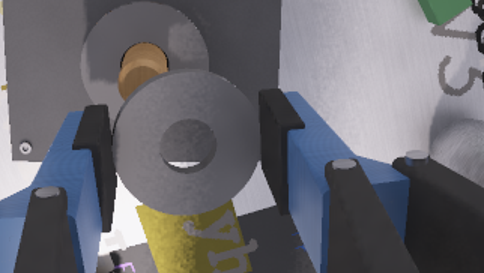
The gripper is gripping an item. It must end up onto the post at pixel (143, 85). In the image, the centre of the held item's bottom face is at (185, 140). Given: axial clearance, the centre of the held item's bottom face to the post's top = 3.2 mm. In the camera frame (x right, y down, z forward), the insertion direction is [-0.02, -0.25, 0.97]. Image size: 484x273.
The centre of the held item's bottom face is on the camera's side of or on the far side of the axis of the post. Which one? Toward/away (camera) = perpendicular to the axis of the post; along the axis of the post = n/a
far side
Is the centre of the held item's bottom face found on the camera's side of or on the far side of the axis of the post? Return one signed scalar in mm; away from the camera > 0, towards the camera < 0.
16.0
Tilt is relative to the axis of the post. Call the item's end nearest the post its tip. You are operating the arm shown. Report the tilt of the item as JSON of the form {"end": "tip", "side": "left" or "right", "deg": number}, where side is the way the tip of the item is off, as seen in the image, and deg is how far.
{"end": "tip", "side": "left", "deg": 6}
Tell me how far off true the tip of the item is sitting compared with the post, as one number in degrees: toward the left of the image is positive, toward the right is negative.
6°
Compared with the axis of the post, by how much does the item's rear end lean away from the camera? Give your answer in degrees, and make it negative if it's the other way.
0
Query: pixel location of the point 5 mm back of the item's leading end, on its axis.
(188, 146)
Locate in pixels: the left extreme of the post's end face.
(123, 86)
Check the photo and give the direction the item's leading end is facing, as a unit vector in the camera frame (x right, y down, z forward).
[-0.13, -0.24, 0.96]
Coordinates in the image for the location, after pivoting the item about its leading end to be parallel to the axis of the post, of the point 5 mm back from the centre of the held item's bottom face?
(186, 146)
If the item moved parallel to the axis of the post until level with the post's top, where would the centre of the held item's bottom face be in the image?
(185, 137)
